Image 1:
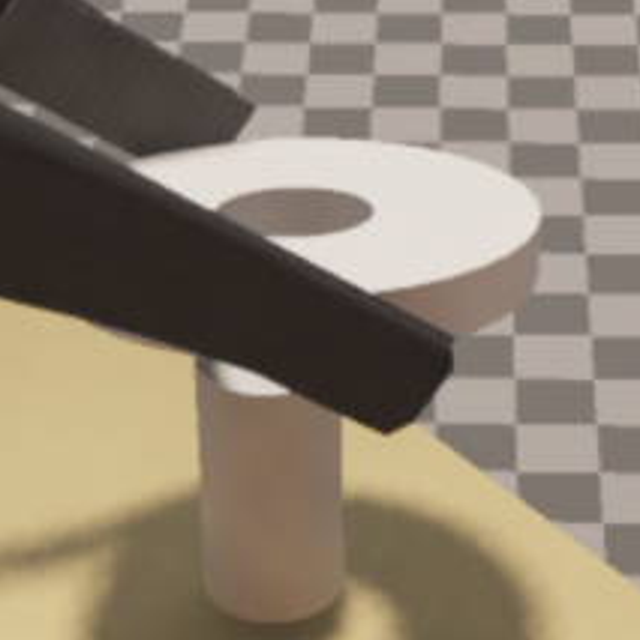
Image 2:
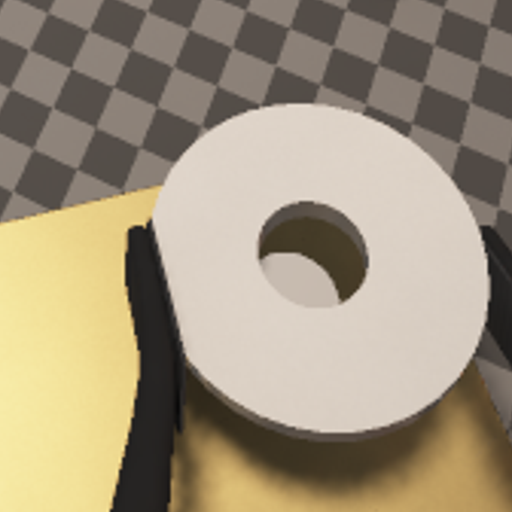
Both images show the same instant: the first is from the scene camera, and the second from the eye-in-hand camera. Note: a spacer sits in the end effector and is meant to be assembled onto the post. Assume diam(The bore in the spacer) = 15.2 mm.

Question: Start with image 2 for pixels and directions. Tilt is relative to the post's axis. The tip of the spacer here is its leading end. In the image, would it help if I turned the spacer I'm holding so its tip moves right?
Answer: No
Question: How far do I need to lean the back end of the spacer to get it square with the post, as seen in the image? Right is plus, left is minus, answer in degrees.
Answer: 11°
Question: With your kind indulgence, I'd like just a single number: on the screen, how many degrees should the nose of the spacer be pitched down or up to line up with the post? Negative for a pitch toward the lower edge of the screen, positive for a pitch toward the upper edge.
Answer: +5°
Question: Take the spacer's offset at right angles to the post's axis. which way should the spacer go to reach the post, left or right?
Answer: left
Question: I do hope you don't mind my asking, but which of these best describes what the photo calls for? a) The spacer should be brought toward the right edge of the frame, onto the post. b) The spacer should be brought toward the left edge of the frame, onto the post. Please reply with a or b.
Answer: b
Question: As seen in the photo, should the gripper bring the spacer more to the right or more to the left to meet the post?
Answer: It should bring it more to the left.
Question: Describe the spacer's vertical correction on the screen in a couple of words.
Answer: Move it down
